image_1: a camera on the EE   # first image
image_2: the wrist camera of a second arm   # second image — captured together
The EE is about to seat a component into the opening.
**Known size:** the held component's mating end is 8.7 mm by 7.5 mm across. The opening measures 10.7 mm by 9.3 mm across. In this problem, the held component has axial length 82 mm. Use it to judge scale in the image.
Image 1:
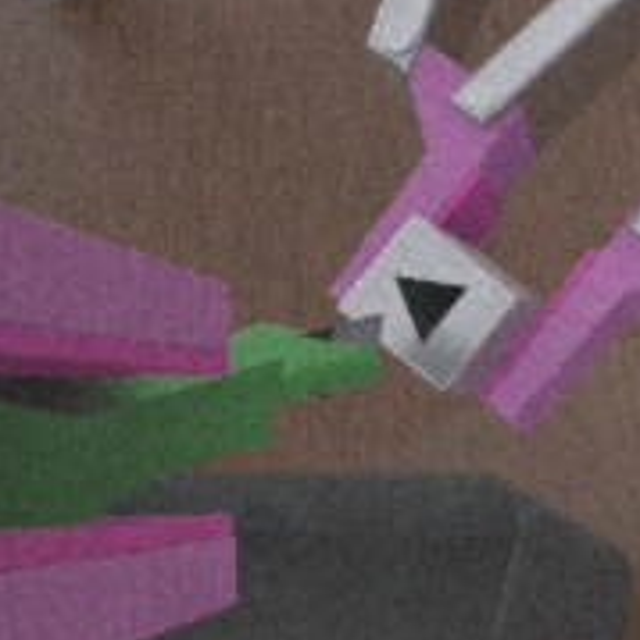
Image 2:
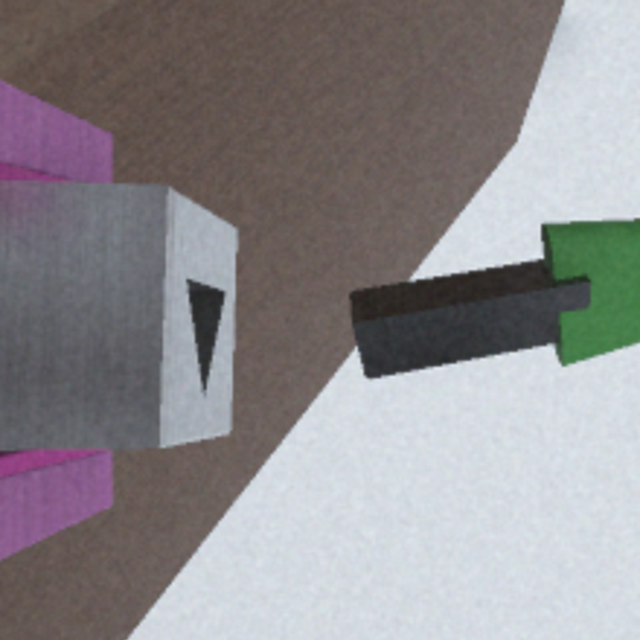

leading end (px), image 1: (359, 339)
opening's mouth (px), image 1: (428, 302)
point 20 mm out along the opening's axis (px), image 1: (372, 280)
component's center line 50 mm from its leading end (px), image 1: (195, 392)
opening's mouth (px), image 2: (206, 323)
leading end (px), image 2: (355, 331)
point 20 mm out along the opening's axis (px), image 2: (457, 325)
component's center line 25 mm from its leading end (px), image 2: (615, 285)
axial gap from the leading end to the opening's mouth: 10.5 mm
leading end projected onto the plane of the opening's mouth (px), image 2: (234, 330)
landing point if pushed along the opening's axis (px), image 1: (390, 346)

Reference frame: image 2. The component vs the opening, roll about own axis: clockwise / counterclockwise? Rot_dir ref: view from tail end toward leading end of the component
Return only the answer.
counterclockwise

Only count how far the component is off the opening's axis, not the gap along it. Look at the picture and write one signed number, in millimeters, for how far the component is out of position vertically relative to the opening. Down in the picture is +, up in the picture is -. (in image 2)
+0.6 mm

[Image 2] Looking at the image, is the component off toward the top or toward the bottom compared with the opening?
It's off toward the bottom of the image.

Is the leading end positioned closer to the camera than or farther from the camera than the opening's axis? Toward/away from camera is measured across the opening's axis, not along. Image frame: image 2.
farther

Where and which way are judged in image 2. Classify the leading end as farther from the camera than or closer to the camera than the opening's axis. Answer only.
farther

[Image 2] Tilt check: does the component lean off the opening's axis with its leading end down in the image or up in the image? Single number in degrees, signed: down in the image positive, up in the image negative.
11

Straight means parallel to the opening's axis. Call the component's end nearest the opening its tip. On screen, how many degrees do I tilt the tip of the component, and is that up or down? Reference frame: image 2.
11°, up

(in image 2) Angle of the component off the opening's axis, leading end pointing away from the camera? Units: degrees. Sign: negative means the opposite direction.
-6

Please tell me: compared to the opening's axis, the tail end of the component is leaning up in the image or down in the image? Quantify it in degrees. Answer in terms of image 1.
down, 9°

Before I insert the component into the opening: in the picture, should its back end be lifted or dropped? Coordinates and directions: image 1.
Lifted
